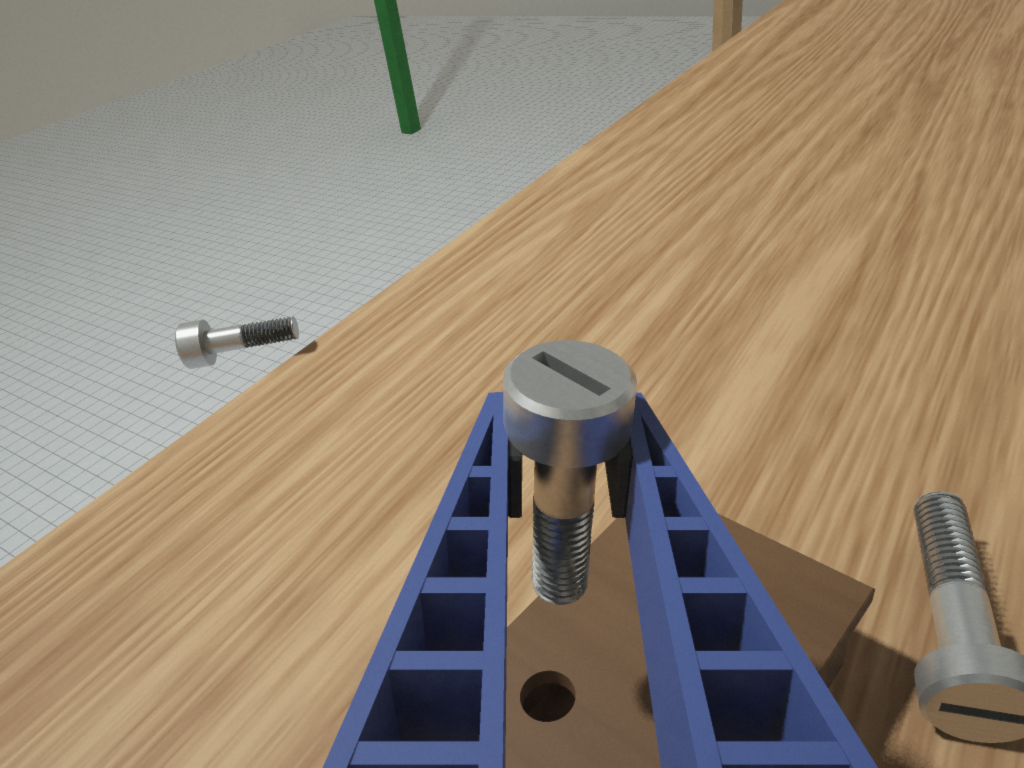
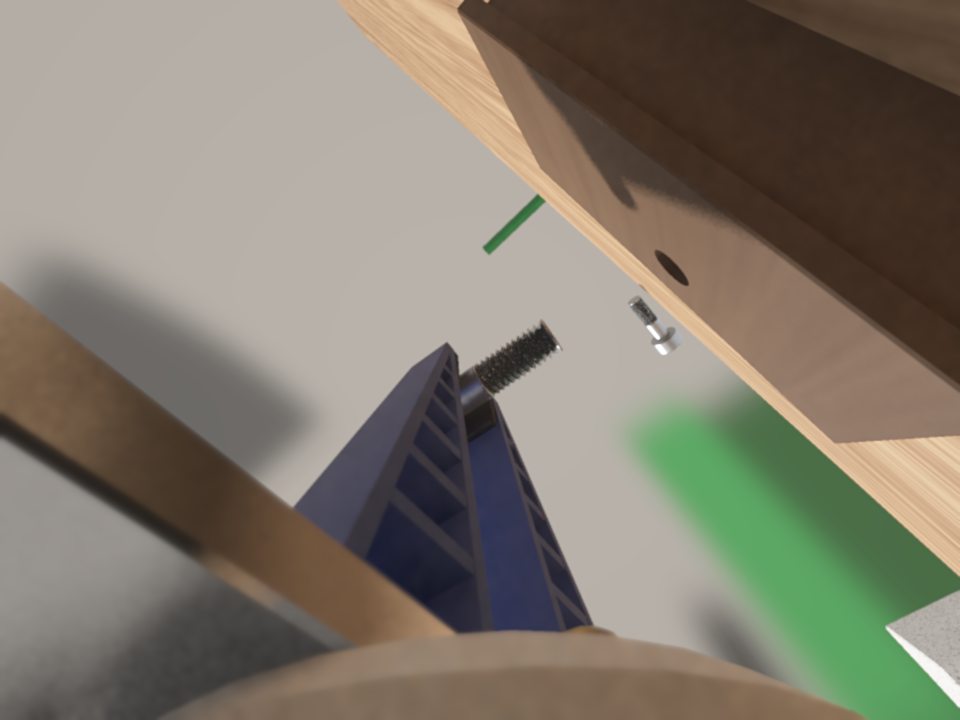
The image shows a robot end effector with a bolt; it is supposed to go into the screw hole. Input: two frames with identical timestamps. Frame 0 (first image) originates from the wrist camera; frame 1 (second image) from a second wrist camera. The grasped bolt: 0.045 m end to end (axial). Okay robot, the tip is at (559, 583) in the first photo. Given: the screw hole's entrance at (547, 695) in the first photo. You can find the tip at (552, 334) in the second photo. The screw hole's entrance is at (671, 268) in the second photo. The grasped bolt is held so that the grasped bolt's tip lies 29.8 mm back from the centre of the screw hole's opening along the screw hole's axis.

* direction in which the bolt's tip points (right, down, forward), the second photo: [0.81, -0.56, -0.21]
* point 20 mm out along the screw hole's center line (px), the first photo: (537, 633)

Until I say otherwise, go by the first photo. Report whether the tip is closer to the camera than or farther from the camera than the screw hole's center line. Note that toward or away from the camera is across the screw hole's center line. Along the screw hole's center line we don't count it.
farther

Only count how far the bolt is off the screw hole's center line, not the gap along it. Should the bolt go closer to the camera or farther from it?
Closer
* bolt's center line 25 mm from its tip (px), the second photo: (471, 388)

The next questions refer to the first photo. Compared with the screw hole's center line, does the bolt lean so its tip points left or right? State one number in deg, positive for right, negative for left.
-7

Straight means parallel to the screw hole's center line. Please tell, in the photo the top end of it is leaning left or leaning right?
right
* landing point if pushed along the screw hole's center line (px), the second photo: (653, 249)
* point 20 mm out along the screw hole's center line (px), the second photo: (600, 325)
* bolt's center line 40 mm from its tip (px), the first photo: (568, 403)
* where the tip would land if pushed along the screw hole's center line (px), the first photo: (572, 681)

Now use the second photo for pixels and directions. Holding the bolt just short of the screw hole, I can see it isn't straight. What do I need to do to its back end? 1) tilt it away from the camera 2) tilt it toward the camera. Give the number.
1

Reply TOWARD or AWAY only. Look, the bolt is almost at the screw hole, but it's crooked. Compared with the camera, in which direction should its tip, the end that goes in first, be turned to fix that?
TOWARD
